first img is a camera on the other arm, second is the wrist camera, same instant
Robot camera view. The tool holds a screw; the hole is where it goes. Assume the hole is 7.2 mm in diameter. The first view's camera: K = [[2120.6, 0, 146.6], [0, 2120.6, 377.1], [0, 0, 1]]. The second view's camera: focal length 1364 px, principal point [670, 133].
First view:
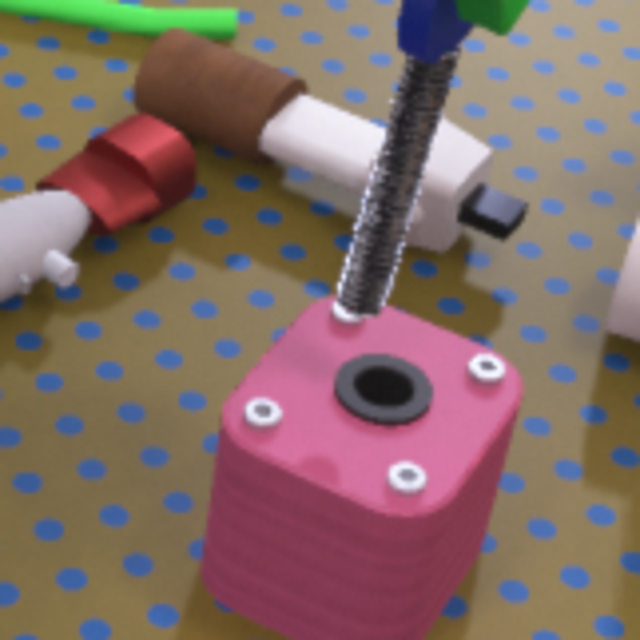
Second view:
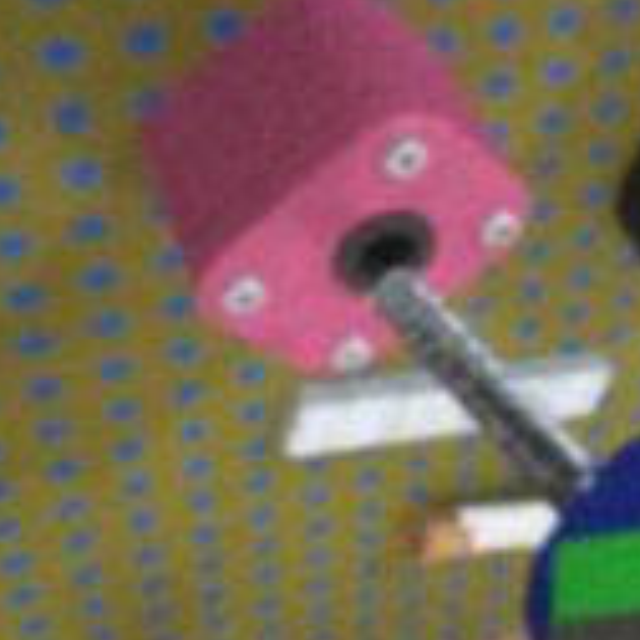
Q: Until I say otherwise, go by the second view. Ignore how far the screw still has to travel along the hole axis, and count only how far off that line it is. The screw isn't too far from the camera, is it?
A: No, it isn't.
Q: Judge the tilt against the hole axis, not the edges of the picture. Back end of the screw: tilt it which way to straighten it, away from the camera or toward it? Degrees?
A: Away from the camera, 3°
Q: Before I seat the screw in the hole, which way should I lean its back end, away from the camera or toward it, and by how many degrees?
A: Away from the camera, by 3 degrees.
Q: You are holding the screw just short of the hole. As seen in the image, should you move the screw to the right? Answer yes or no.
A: Yes
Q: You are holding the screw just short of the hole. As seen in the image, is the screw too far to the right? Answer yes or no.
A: No
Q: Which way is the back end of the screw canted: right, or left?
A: It's canted right.
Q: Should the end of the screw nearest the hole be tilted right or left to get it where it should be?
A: right
